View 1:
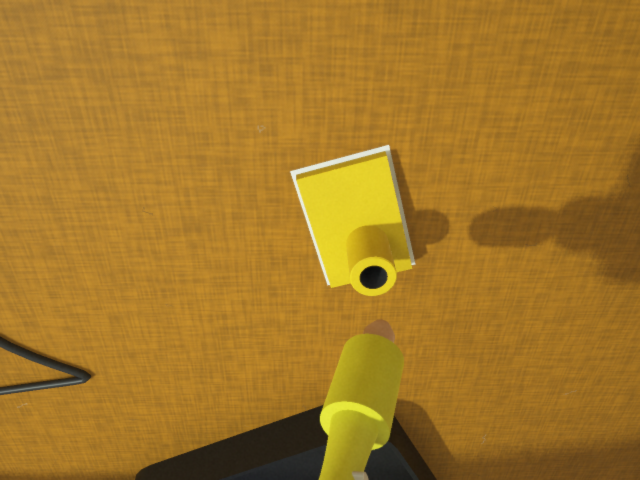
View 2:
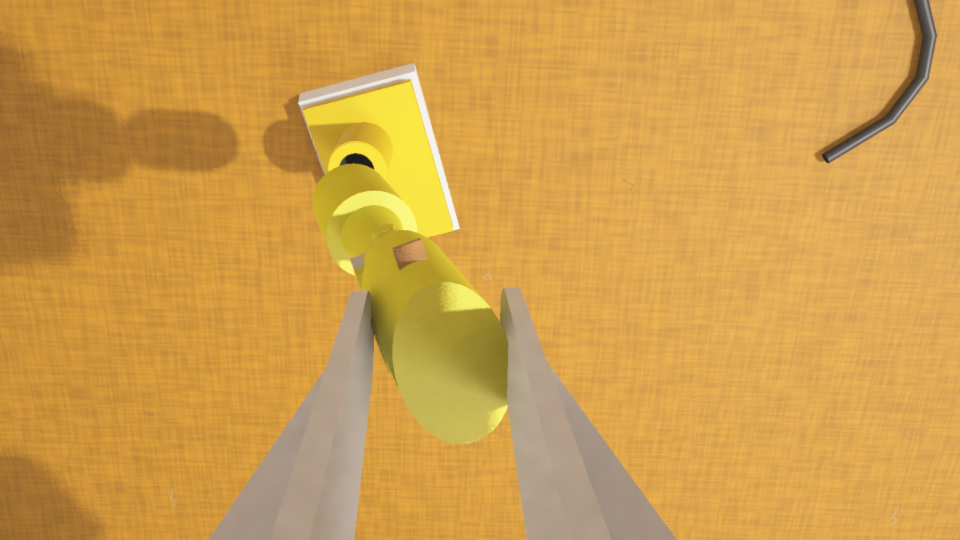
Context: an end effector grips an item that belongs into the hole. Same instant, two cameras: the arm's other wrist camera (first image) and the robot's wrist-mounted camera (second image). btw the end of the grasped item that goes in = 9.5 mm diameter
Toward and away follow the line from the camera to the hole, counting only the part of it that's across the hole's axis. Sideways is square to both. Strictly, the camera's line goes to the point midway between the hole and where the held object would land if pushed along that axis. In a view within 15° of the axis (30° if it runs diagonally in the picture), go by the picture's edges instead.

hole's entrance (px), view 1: [373, 277]
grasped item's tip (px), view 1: [381, 326]
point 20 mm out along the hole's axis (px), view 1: [380, 313]
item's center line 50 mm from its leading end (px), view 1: [342, 469]
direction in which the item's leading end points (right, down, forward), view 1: [0.27, -0.53, 0.81]
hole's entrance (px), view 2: [356, 170]
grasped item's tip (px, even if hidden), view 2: [343, 188]
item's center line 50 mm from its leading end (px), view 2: [385, 255]
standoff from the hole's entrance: 23.3 mm
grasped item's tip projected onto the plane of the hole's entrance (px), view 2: [355, 161]
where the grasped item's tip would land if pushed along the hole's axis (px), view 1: [373, 283]

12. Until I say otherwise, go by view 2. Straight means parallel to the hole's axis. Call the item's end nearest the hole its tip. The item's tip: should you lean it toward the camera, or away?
toward

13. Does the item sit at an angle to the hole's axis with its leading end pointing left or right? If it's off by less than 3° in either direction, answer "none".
left

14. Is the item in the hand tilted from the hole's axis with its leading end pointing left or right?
left

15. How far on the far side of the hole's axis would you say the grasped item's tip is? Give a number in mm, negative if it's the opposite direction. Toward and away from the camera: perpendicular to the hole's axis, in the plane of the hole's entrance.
-2.2

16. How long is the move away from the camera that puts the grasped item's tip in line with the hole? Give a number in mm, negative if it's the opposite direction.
2.2
